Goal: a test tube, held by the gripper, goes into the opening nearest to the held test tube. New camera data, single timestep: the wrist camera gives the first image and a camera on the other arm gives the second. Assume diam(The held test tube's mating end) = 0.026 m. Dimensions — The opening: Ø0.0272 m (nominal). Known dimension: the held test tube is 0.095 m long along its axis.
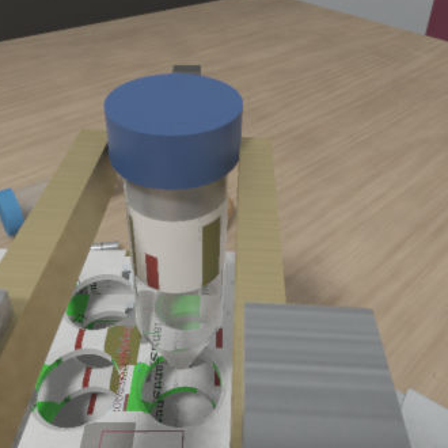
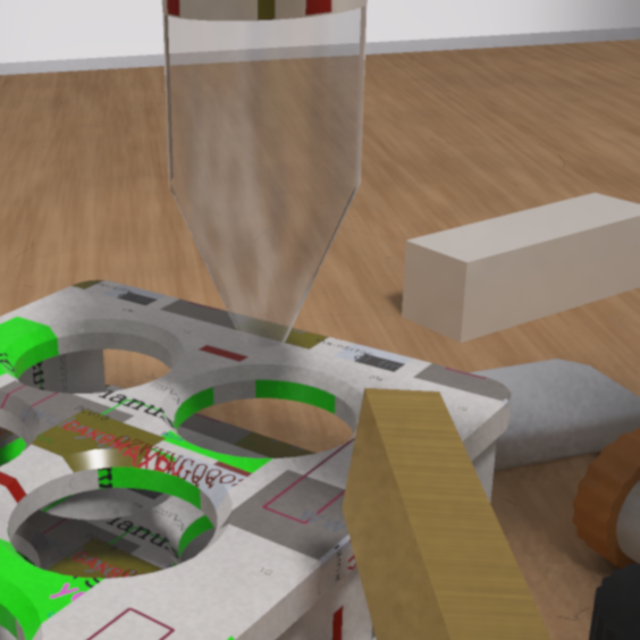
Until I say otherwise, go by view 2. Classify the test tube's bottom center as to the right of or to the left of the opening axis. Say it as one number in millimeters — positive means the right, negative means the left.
-0.1
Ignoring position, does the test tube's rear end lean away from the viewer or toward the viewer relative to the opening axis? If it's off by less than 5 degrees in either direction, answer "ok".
ok
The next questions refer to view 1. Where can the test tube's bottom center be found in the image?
(181, 360)
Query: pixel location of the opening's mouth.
(182, 381)
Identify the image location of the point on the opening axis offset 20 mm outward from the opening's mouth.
(181, 343)
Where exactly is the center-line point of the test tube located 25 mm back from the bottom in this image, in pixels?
(180, 308)
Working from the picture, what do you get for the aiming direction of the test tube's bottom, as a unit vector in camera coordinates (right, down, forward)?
[-0.04, 0.87, 0.48]
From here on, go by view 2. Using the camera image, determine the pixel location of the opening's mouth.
(264, 407)
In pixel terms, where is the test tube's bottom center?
(263, 338)
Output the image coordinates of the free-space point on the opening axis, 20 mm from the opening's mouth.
(264, 282)
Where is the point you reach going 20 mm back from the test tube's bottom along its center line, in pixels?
(263, 206)
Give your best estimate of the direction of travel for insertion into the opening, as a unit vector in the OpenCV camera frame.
[0.06, 0.92, 0.40]
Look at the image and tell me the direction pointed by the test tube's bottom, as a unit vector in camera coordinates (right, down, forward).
[0.06, 0.92, 0.40]
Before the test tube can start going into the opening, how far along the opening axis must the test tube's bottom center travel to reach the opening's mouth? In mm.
11.3 mm
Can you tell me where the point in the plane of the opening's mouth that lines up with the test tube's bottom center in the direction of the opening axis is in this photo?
(263, 407)
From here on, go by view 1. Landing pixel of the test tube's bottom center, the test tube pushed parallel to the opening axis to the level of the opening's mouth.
(181, 381)
